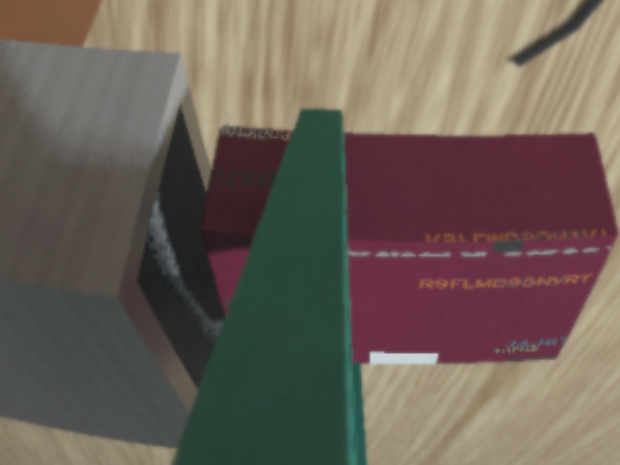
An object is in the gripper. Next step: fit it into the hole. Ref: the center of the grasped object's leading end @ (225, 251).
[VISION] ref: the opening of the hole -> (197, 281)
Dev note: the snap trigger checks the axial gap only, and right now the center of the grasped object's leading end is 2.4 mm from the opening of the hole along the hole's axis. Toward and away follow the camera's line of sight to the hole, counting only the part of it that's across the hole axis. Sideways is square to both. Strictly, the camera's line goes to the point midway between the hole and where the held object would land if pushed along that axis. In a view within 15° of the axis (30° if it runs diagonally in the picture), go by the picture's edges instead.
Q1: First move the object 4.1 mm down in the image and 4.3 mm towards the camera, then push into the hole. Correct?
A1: Not yet. Swing the object's back end 2° towards the camera, pivoting on its leading end. Then make that move, and slide it straight in.
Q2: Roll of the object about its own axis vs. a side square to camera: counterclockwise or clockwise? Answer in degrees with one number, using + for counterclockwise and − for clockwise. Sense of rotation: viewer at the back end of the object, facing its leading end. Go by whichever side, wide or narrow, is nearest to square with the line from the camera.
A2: -30
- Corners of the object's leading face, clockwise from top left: (219, 129), (244, 268), (233, 351), (199, 228)
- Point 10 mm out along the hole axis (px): (282, 287)
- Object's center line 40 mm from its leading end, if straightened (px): (555, 251)
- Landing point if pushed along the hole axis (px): (206, 250)
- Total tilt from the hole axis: 3°
